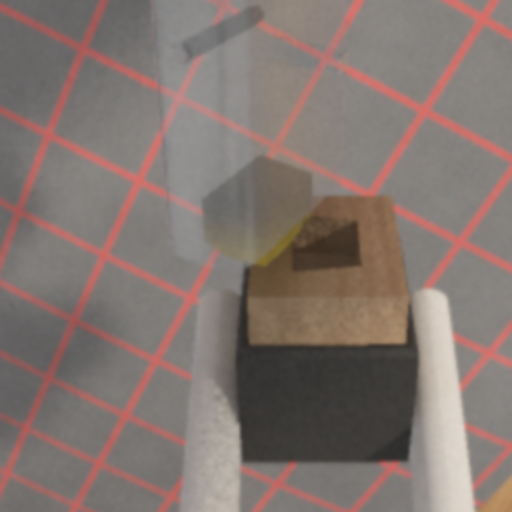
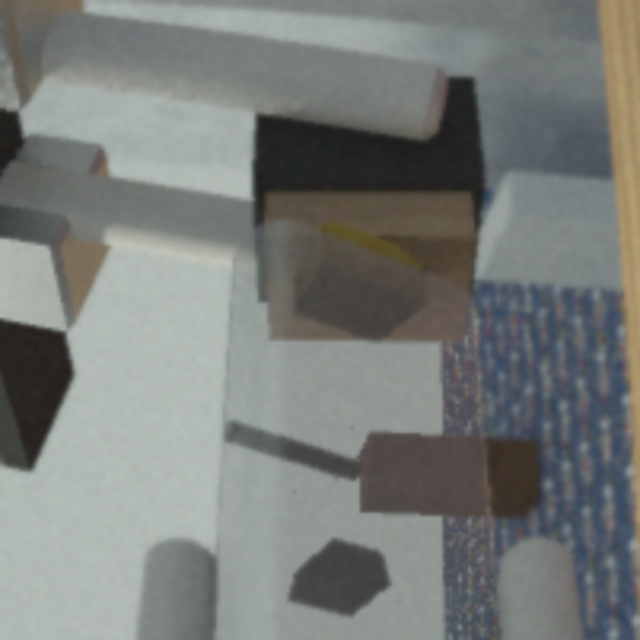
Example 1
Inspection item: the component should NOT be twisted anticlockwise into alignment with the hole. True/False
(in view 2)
False
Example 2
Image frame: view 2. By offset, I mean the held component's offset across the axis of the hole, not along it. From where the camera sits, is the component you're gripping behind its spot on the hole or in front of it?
In front
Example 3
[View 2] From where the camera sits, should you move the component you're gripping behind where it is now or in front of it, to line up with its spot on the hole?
Behind
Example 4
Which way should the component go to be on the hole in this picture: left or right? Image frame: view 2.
right
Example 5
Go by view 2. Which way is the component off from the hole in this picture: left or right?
left
